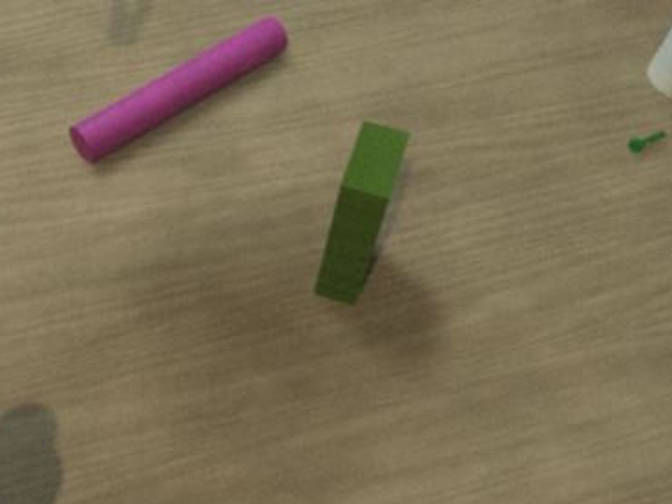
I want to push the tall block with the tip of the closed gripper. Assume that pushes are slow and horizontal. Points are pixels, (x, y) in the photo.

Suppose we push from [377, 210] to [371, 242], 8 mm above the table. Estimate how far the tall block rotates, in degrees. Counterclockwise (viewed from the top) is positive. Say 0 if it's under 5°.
-8

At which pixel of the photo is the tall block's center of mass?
[358, 218]

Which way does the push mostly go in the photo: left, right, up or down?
down
